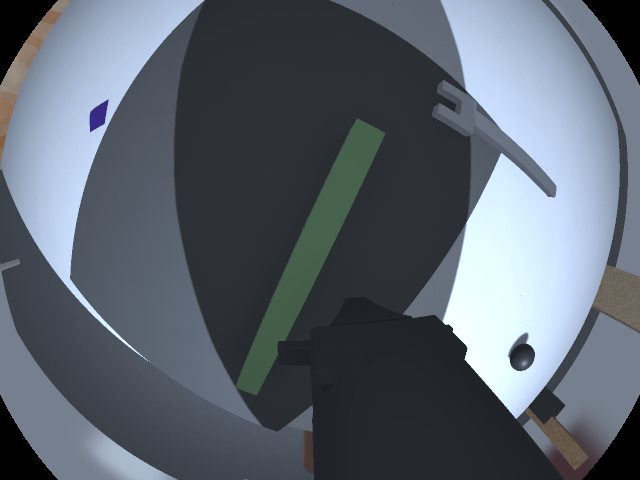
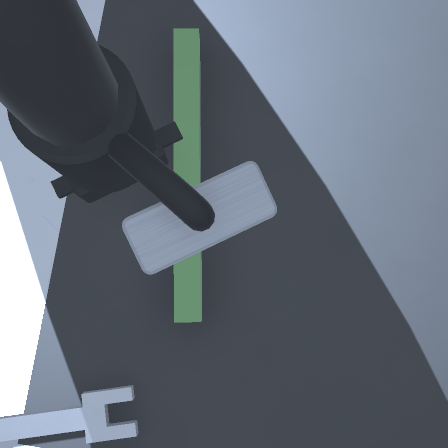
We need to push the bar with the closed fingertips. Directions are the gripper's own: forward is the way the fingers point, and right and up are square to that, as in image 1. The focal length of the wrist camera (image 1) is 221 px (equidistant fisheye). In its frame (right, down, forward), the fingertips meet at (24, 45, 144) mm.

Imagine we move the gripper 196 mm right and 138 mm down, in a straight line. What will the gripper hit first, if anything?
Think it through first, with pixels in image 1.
Path of the gripper's tip: (354, 306) to (495, 379)
Height above the table: 19 mm to 19 mm
Nothing is in the way.
Answer: Nothing

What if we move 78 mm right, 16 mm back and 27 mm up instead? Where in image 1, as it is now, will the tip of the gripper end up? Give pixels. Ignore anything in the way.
(470, 268)
